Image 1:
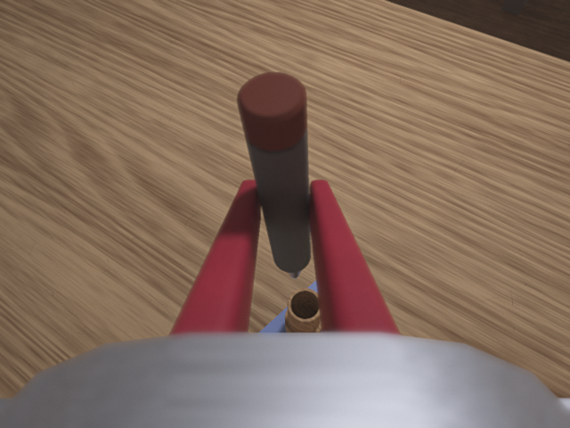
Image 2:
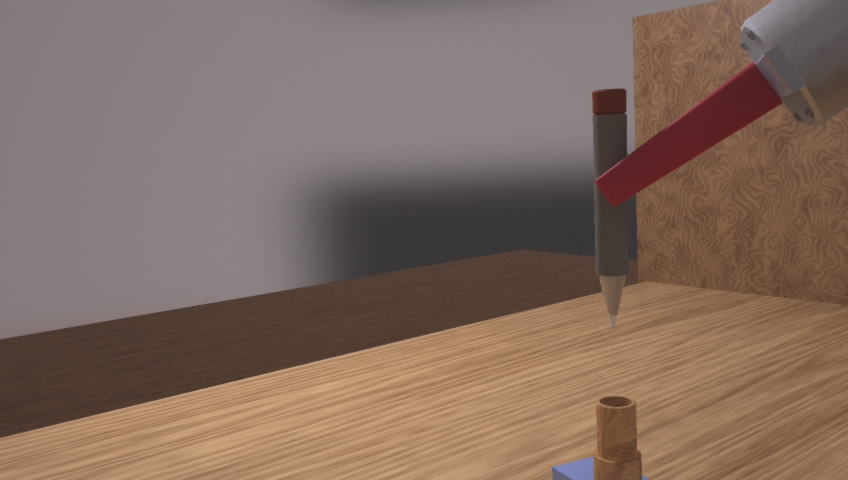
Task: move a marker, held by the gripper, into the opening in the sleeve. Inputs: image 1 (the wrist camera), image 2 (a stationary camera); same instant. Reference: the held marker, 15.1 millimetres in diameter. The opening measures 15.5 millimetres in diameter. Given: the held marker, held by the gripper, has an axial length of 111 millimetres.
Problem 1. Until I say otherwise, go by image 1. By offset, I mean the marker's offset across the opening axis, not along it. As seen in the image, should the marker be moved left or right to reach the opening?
Right
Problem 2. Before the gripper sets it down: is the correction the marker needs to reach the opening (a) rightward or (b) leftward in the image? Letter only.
a
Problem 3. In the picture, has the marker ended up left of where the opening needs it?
Yes
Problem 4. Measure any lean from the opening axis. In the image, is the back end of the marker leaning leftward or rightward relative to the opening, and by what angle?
Leftward, 2.5°
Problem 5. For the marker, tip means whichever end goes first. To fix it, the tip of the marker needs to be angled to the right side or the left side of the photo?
It needs to be angled to the left side.
